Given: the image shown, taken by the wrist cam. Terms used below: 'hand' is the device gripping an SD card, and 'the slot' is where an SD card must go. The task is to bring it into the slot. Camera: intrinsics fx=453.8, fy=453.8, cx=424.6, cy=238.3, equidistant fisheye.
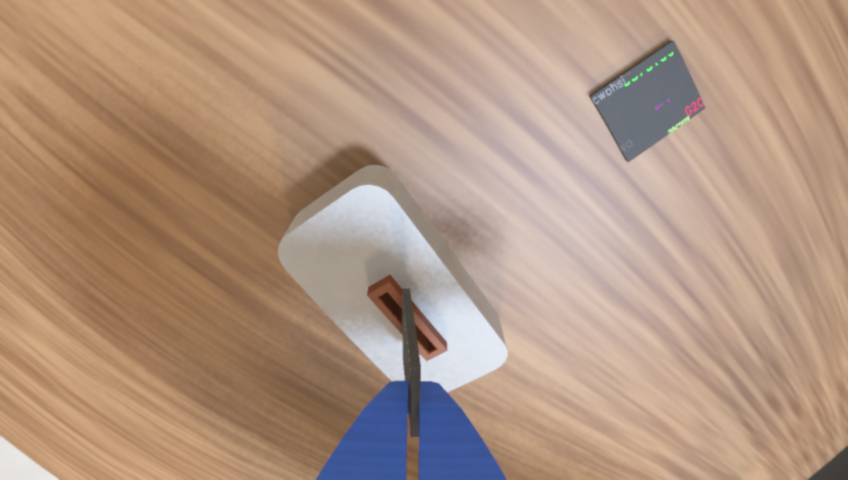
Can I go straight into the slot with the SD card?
Not yet. Tilt the SD card's tail end 6° to the left, pivoting on its leading end. Twist it 36° anticlockwise, as seen from its tail end. Move the SD card 0.9 mm to the right and 0.7 mm away from the viewer. Then guide it straight in.
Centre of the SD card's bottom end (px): (405, 323)
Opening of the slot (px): (408, 324)
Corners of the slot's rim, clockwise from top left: (378, 297), (387, 292), (436, 349), (428, 353)
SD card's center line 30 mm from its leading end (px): (414, 399)
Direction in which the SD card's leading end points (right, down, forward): [-0.10, -0.44, 0.89]
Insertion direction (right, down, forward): [-0.01, -0.45, 0.89]
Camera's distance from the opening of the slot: 13.1 cm
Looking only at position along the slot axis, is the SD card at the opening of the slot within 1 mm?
Yes
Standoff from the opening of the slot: 0.4 mm
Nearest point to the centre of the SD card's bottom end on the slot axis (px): (408, 325)
